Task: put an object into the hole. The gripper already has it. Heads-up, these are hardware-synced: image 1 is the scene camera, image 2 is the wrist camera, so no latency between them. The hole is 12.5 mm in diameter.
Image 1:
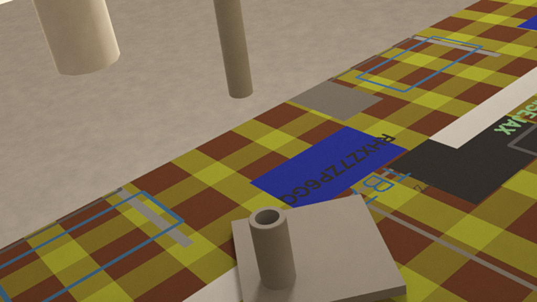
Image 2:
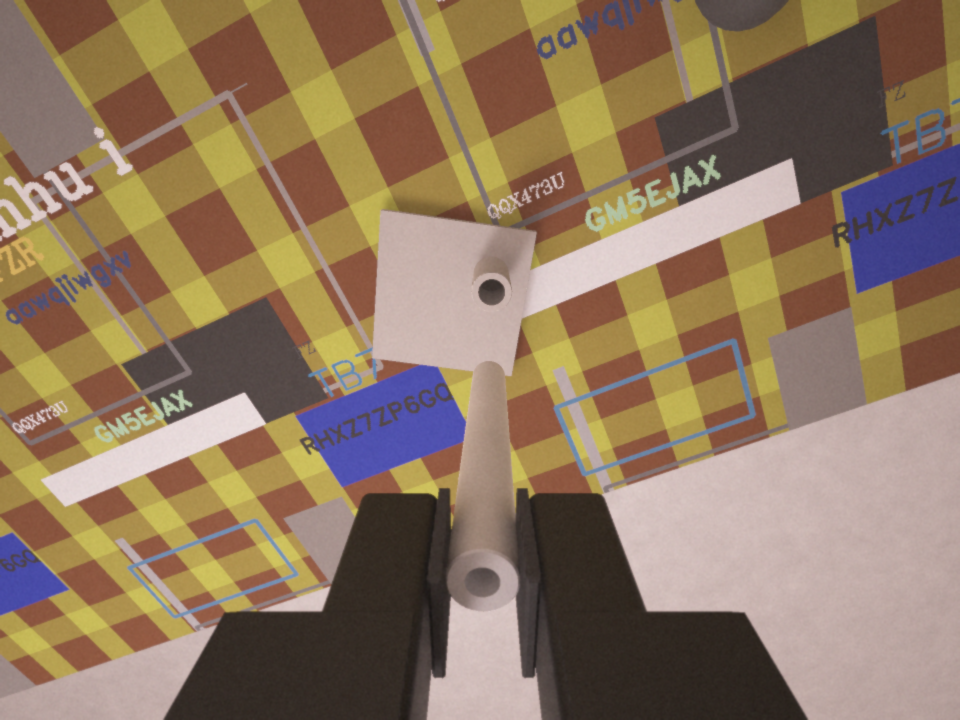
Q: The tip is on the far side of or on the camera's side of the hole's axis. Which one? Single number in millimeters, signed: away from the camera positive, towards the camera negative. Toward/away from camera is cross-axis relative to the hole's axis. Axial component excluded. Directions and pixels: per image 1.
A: 15
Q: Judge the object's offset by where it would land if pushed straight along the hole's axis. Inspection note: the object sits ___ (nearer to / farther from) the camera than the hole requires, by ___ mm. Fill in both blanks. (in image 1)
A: Farther from, 15 mm
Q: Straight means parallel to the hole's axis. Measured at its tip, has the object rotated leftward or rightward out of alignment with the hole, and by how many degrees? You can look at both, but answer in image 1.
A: Leftward, 2°
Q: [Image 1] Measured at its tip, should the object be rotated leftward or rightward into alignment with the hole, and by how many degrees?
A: Rightward, 2°
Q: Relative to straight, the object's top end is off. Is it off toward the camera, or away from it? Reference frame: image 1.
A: toward
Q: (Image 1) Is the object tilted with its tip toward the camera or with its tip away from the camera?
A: It's tilted 6° with its tip away from the camera.
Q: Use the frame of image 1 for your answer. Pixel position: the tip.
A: (241, 92)
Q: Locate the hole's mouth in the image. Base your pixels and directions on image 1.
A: (267, 217)
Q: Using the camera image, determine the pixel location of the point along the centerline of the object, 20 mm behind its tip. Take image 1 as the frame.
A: (235, 53)
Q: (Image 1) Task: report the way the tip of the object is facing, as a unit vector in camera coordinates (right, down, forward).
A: [0.11, 0.80, 0.59]
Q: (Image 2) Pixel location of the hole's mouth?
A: (491, 292)
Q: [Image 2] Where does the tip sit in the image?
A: (488, 376)
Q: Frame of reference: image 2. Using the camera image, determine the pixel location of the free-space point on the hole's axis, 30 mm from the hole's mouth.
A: (492, 310)
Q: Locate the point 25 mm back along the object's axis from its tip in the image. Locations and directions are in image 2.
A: (488, 401)
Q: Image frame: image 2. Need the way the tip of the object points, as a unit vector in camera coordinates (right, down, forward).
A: [0.03, -0.27, 0.96]
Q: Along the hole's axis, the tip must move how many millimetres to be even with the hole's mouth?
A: 63 mm
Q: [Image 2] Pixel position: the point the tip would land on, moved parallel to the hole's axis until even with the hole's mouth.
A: (488, 322)
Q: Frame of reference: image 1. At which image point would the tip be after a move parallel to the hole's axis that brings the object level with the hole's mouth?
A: (262, 200)
